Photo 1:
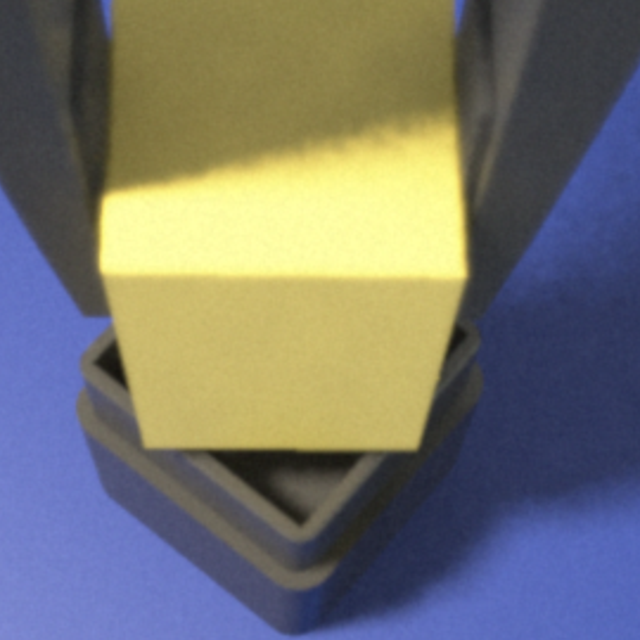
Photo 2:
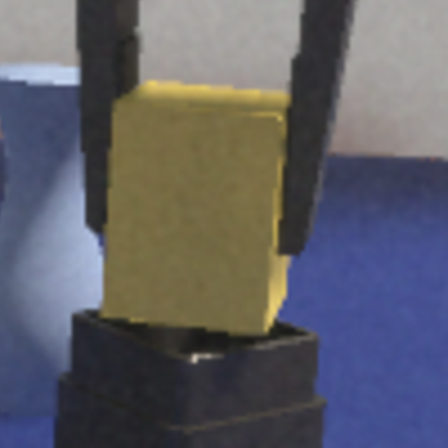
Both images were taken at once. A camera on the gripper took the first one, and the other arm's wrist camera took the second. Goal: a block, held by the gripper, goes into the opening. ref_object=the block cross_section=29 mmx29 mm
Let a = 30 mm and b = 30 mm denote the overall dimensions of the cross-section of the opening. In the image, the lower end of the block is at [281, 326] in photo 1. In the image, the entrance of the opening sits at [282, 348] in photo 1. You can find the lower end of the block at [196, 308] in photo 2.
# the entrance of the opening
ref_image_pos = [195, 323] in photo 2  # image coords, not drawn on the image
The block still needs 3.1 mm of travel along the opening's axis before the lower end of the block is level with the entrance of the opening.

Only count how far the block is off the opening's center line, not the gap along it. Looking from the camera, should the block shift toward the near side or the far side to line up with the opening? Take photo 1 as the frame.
Near side

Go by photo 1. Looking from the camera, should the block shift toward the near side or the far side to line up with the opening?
Near side

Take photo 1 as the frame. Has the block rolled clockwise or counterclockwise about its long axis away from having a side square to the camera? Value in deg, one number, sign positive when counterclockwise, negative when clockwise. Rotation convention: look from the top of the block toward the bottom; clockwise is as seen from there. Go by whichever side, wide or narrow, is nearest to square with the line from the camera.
1

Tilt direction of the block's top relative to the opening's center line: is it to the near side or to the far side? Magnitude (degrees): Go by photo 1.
0 deg
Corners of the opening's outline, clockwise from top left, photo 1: [264, 179], [469, 334], [301, 528], [91, 363]
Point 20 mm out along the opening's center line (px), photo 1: [284, 257]
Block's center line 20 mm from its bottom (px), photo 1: [282, 230]
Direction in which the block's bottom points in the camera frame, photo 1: [-0.04, 0.24, 0.97]
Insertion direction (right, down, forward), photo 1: [-0.04, 0.24, 0.97]
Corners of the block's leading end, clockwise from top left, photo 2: [135, 282], [282, 298], [263, 336], [104, 318]
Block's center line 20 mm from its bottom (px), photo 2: [203, 199]
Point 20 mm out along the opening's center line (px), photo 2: [202, 215]
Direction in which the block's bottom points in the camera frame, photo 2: [-0.06, 0.99, 0.13]
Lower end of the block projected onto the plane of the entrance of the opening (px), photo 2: [195, 325]
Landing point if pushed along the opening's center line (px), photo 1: [280, 338]
